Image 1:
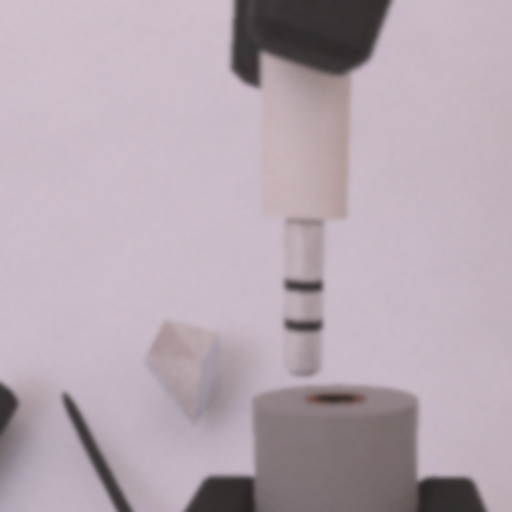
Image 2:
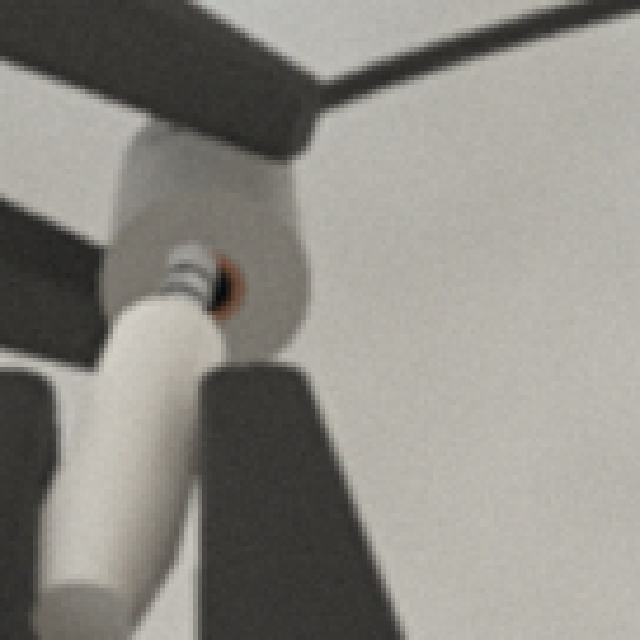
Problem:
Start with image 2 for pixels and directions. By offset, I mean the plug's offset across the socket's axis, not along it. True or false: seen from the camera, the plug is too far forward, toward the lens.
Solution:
True
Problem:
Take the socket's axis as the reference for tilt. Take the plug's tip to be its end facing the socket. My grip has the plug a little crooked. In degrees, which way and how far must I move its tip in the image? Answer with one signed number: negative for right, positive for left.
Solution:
6°
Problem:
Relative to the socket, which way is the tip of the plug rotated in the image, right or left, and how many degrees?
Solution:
Right, 6 degrees
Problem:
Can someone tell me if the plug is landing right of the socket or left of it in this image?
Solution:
It's landing left of it.
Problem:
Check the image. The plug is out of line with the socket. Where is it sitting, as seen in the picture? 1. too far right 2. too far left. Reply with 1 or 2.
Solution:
2
